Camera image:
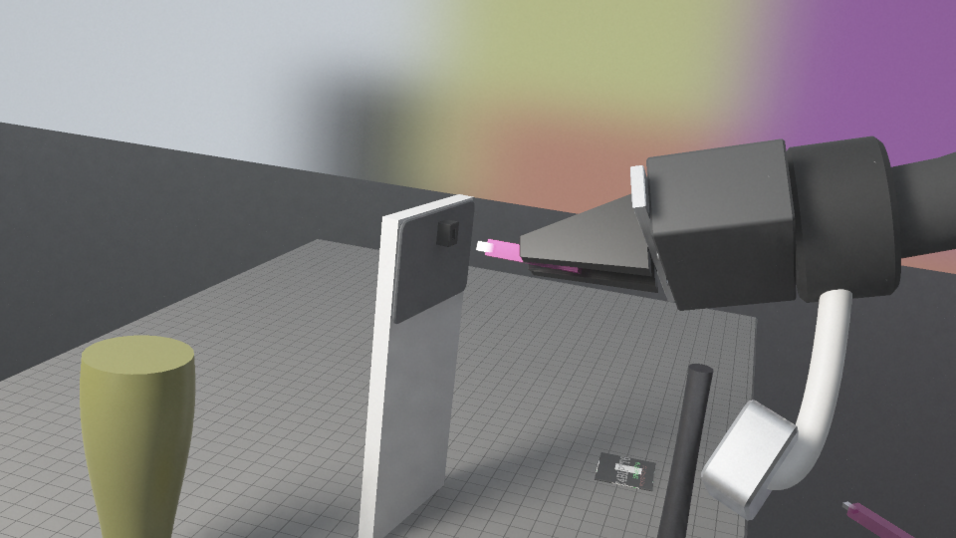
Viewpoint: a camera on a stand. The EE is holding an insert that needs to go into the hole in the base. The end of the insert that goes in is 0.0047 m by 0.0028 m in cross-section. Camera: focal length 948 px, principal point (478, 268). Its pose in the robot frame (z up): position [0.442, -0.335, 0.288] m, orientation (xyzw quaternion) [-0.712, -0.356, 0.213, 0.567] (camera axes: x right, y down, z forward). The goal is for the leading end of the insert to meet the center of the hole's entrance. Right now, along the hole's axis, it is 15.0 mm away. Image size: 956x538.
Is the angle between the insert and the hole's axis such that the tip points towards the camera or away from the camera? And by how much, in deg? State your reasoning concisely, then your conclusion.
If it were straight, the insert would be seen about 67° from end-on
It's seen about 67° from end-on
Its tail end leans 67 - 67 = 0°
So: 0°
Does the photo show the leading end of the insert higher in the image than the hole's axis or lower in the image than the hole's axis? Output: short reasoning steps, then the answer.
Tip at (478, 245), hole at (454, 234)
Gap along the axis ≈ 15.0 mm
Pushed straight in, it lands at (452, 240)
Its miss has a component of 6.1 px down in the image
Scale that way ≈ 1.88 px/mm
Offset = 6.1 / 1.88 = 3.2 mm
So: lower
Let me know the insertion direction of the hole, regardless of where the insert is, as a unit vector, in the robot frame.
[-0.92, -0.39, 0.00]
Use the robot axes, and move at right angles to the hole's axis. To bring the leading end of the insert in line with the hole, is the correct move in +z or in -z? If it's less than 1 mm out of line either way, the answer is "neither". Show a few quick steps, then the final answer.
Move down in the image ≈ -3.2 mm, along [0.10, -0.24, -0.97]
Move away from the camera ≈ 0.1 mm, along [-0.38, 0.89, -0.26]
z: -3.2 × -0.97 + 0.1 × -0.26 = 3.1 mm
So: +z
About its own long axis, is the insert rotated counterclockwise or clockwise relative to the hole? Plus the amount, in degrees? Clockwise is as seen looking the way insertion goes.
Unclear from this view: probably between 45° clockwise and 7° counterclockwise. A closer look or another angle would help.
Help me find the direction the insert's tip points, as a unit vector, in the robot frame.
[-0.91, -0.41, -0.03]
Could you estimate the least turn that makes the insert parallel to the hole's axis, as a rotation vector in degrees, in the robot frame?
[-1, 1, -1]
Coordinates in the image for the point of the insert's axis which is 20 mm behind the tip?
(513, 252)
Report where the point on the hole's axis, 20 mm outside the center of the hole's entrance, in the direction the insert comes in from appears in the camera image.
(487, 241)
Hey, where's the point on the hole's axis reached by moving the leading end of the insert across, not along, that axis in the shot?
(479, 239)
